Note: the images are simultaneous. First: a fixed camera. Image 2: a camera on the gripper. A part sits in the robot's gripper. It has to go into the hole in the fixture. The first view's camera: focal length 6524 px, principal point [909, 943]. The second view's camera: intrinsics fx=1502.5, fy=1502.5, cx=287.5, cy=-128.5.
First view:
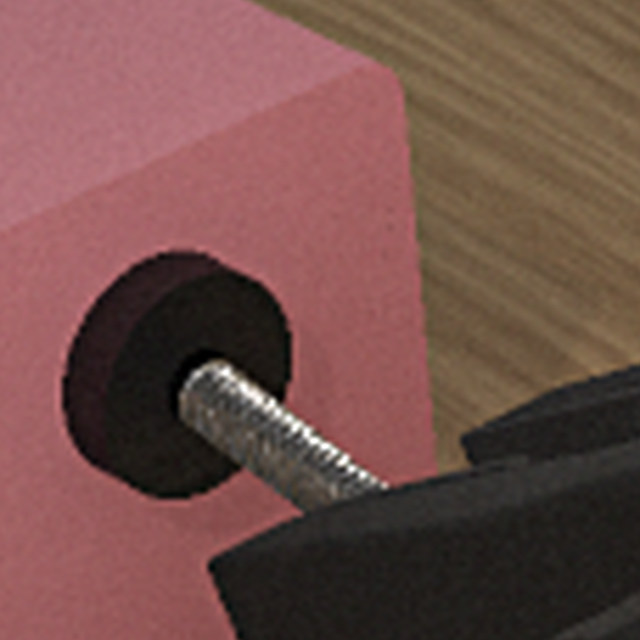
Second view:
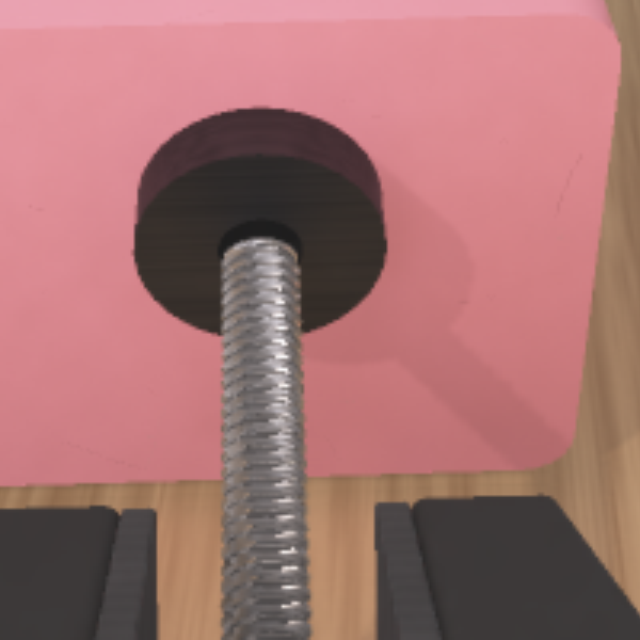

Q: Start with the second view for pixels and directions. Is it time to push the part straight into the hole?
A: Not yet. Swing the part's rear end 11° towards the camera, pivoting on its leading end. Then guide it straight in.
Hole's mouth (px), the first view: [199, 386]
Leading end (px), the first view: [204, 390]
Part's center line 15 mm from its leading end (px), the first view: [325, 484]
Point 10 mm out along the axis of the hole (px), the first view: [278, 429]
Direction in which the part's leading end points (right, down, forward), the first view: [-0.69, -0.54, 0.48]
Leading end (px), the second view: [260, 258]
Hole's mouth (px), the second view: [260, 251]
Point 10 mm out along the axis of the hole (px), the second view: [262, 353]
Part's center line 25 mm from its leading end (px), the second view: [266, 591]
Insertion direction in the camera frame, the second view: [-0.03, -0.51, 0.86]
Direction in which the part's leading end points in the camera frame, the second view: [-0.03, -0.67, 0.75]
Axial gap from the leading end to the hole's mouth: 0.7 mm
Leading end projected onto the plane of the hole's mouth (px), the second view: [260, 251]
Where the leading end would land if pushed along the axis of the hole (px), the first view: [199, 387]

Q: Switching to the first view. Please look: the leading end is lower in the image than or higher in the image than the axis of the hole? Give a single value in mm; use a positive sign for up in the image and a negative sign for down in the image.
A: 0.0

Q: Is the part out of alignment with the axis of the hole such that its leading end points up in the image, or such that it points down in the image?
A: Up

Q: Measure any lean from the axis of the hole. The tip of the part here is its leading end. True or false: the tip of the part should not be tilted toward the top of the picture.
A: True
